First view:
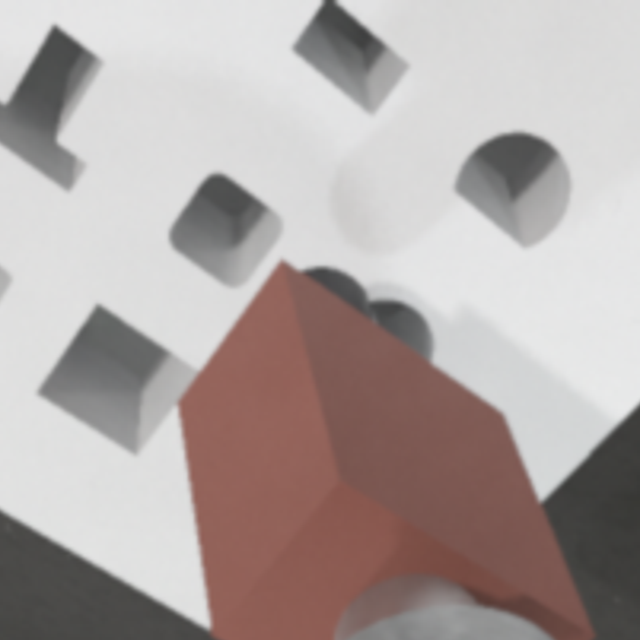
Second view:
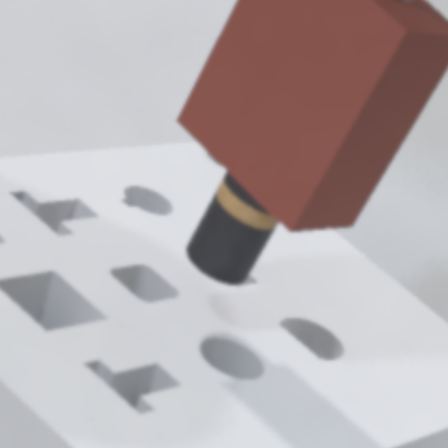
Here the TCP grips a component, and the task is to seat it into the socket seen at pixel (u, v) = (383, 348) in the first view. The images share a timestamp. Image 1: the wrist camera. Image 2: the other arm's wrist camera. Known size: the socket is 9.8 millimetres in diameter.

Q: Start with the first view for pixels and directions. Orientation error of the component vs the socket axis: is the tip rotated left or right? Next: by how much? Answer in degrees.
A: Left, 6°

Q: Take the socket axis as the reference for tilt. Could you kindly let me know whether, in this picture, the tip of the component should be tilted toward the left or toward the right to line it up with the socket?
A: The tip should be tilted toward the right.

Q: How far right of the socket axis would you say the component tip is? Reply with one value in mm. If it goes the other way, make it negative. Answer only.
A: -6

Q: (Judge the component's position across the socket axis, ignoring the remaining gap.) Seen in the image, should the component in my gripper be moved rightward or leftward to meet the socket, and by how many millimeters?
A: Rightward, 6 mm

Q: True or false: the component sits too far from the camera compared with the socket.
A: False

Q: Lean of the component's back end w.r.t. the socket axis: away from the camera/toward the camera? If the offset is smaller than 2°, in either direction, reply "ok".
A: ok

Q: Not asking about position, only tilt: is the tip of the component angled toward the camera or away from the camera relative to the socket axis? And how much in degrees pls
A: Toward, 1°

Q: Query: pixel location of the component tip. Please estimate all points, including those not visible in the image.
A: (318, 316)

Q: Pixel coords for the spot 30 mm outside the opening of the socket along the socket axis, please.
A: (406, 524)

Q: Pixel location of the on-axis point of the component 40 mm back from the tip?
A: (393, 584)

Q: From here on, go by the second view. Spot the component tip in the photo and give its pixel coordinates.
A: (215, 264)

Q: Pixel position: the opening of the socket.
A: (232, 358)

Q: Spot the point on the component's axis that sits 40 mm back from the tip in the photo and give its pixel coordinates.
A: (352, 18)

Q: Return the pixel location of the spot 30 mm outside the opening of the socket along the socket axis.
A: (311, 175)

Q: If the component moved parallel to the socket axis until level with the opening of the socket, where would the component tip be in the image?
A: (194, 315)

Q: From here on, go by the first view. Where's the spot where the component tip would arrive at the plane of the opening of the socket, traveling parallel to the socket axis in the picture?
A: (315, 270)
